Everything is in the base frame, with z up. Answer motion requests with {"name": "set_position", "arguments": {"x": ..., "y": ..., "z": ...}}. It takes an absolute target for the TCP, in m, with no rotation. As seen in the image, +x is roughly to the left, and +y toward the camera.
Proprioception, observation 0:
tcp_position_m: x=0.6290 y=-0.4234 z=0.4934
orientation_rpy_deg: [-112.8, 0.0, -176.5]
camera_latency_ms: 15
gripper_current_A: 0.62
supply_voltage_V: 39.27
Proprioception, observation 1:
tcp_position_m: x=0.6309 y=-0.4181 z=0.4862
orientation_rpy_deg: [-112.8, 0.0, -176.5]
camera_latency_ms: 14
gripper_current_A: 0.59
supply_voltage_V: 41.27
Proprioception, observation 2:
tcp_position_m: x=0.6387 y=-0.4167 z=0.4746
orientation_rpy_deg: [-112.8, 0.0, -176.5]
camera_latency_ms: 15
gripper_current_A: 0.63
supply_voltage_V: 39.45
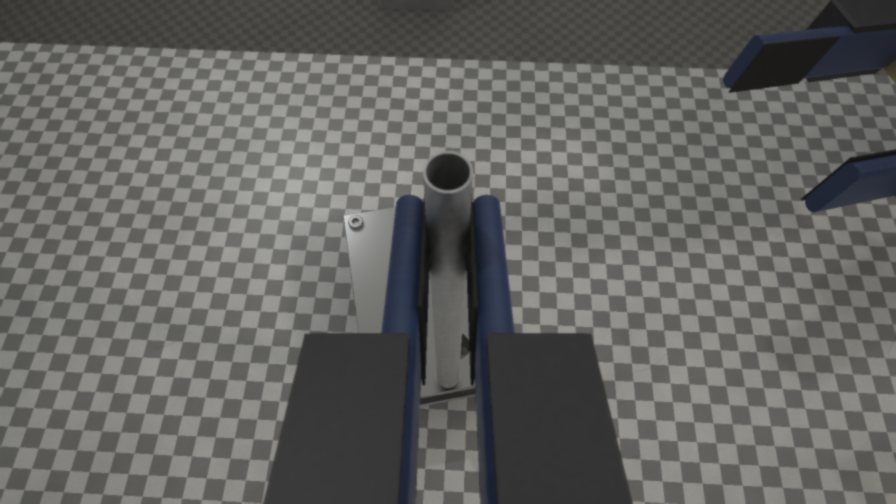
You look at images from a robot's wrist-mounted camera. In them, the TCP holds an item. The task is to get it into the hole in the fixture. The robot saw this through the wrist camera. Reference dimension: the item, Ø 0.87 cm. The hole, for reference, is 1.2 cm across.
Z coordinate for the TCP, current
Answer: 0.4746 m
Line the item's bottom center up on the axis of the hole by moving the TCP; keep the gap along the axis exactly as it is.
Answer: {"name": "set_position", "arguments": {"x": 0.6362, "y": -0.4309, "z": 0.4746}}
